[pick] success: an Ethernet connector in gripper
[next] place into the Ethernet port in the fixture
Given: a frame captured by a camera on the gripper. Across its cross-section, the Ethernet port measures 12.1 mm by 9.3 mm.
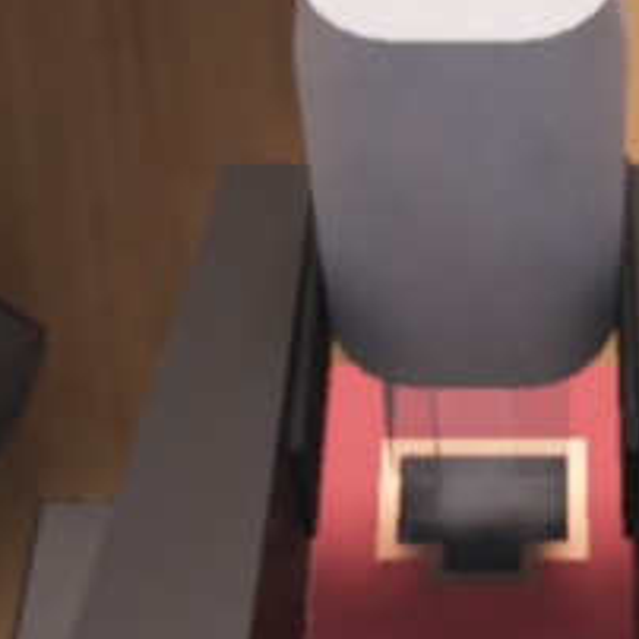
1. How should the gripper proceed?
It's lined up and straight, so guide it straight in.
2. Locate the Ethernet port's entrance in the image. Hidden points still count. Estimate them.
(483, 498)
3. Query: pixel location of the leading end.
(480, 433)
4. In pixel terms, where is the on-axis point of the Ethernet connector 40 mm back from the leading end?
(462, 25)
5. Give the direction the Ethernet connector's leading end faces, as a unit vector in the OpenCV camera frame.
[0.00, 0.67, 0.74]
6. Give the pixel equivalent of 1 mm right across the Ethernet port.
14.3
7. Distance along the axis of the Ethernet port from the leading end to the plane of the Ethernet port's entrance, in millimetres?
8 mm
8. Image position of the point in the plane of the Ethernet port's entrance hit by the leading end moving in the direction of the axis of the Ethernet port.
(483, 498)
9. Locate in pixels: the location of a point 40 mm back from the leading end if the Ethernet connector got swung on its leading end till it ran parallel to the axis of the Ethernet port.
(456, 25)
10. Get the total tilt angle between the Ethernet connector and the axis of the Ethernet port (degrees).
0°
